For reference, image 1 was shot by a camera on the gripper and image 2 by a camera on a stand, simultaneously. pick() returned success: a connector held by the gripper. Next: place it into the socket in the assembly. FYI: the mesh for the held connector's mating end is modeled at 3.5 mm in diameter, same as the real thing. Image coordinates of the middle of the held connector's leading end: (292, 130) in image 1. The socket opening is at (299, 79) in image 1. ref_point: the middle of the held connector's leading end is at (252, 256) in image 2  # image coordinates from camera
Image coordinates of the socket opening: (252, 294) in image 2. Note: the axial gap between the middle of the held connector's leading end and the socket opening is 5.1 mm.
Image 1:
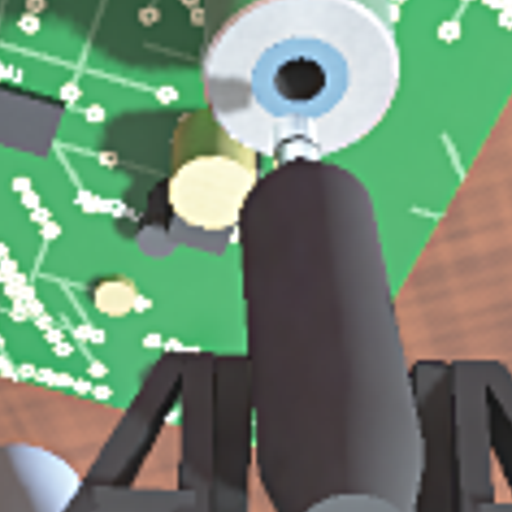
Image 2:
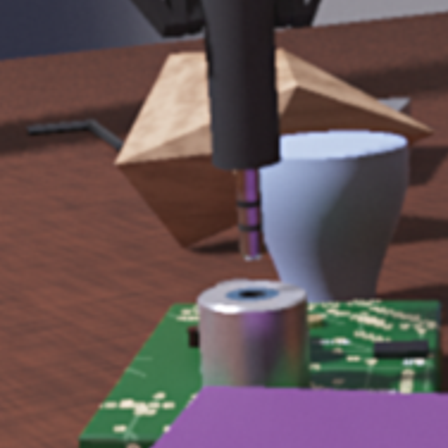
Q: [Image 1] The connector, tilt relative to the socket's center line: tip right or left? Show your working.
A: Tip at (292, 130)
30 mm back along its center line: (323, 344)
If it were straight, that would be at (307, 378)
The difference has a component of 17.8 px right
At about 15.67 px/mm, that's 17.8 / 15.67 = 1.1 mm
Its back end leans asin(1.1 / 30) = 2° that way, so its tip points left
Final answer: Left

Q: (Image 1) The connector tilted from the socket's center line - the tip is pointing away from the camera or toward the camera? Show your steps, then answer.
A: If it were straight, the connector would be seen about 33° from end-on
It's seen about 28° from end-on
Its back end leans 33 - 28 = 5° toward the camera, so its tip points away from the camera
Final answer: Away

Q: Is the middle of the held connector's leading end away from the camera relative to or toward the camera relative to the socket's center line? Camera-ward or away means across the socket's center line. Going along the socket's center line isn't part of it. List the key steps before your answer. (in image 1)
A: Image 1: tip at (292, 130), socket at (299, 79)
Image 2: tip at (252, 256), socket at (252, 294)
Let g be the gap along the axis, d the offset away from image 1's camera, and s the offset to the right in image 1
s ≈ -0.8 mm
In image 1 it looks 3.9 mm out along the axis: 0.51 g + 0.86 d = 3.9
In image 2 it looks 5.4 mm out along the axis: 0.97 g + 0.24 d - 0.07 s = 5.4
Solving: g = 5.1 mm, d = 1.5 mm
Final answer: Away

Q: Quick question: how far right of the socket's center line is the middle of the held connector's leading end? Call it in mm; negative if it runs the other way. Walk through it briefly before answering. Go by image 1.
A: Tip at (292, 130), socket at (299, 79)
Gap along the axis ≈ 5.1 mm
Pushed straight in, it lands at (290, 96)
Its miss has a component of 10.2 px left
Scale that way ≈ 12.6 px/mm
Offset = 10.2 / 12.6 = 0.8 mm
Final answer: -0.8

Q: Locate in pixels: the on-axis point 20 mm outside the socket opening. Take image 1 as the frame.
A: (309, 224)

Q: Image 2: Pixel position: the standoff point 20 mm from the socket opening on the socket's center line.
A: (245, 155)

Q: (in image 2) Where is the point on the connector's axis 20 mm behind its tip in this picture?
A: (244, 119)

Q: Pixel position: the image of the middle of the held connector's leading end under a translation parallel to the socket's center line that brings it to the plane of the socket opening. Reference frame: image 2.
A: (254, 291)
